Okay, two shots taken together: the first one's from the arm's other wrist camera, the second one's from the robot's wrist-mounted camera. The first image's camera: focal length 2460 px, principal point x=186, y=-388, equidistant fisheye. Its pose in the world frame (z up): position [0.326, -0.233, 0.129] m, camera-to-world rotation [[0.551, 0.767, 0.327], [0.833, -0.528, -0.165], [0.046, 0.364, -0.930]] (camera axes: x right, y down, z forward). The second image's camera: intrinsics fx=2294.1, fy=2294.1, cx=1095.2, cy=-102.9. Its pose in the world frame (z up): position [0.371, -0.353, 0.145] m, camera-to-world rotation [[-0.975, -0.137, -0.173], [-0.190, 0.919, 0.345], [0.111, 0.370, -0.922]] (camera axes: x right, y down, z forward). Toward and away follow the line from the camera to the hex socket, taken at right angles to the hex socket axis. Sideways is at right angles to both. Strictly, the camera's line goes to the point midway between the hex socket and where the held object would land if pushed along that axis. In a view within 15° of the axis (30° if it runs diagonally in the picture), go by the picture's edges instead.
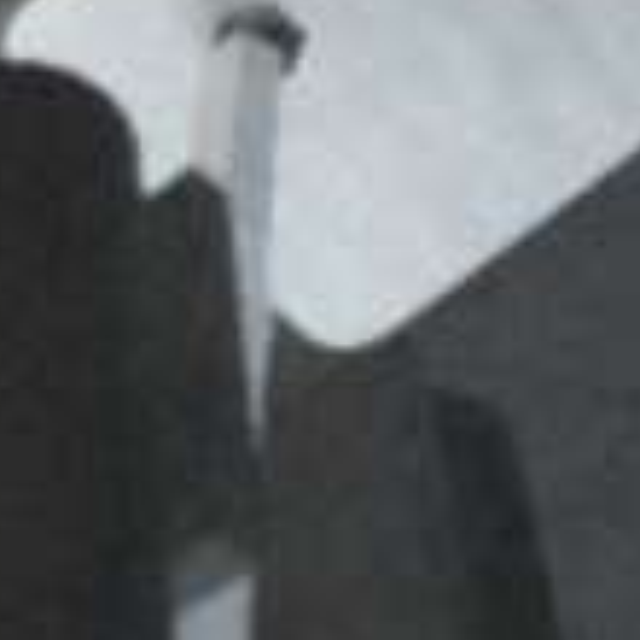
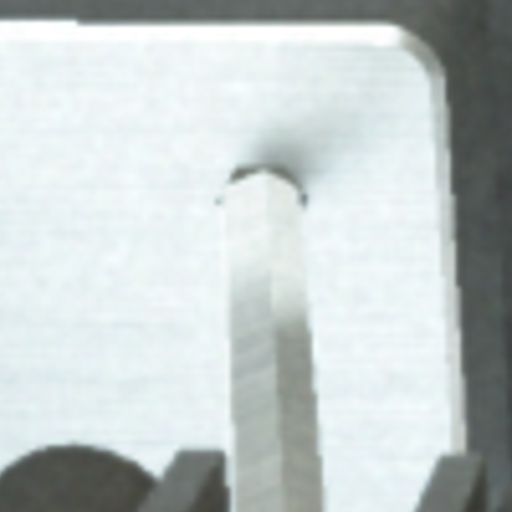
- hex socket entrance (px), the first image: x=258, y=45
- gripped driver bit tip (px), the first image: x=243, y=71
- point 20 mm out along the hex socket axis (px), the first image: x=284, y=237
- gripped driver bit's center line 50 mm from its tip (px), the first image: x=201, y=467
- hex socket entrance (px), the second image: x=263, y=200
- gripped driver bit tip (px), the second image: x=259, y=202
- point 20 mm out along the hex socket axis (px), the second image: x=190, y=361
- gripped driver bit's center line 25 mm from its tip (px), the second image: x=272, y=431
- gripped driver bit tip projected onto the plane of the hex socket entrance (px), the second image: x=267, y=186
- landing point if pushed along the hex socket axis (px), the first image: x=241, y=52

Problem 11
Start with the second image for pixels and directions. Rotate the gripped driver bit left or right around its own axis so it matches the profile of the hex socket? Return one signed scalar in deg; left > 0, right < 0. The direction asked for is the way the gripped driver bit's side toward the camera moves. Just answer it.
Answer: -19

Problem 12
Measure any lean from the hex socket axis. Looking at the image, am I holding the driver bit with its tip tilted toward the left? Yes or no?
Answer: Yes

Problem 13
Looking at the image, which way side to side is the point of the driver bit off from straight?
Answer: Left

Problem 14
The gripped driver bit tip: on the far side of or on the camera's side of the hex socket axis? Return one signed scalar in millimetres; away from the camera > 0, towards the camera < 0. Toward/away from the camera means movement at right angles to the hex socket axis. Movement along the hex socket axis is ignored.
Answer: -1.1

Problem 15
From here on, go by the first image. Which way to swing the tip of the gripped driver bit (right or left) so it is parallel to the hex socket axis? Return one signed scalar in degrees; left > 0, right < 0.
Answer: +4
